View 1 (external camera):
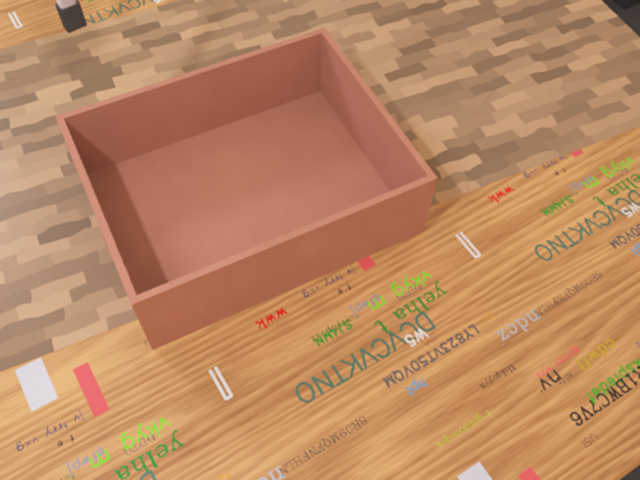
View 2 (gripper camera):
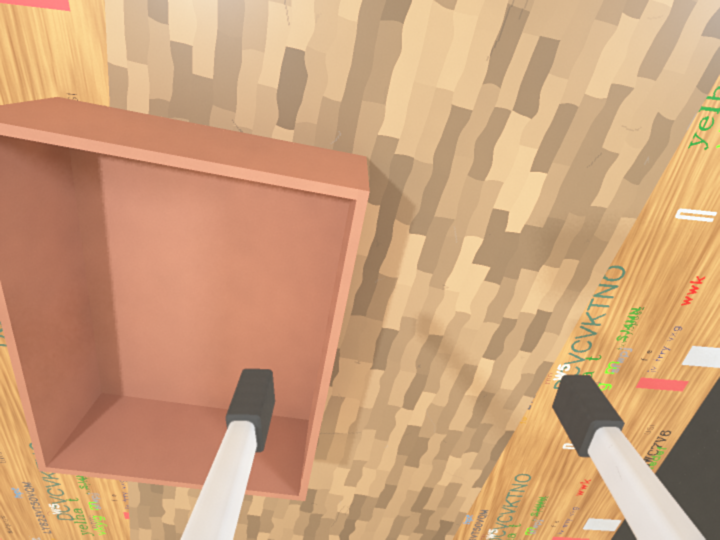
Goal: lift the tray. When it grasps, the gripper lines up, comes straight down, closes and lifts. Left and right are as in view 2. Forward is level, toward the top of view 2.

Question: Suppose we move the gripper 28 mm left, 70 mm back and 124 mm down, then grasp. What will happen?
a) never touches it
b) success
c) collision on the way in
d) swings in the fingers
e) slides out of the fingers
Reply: b
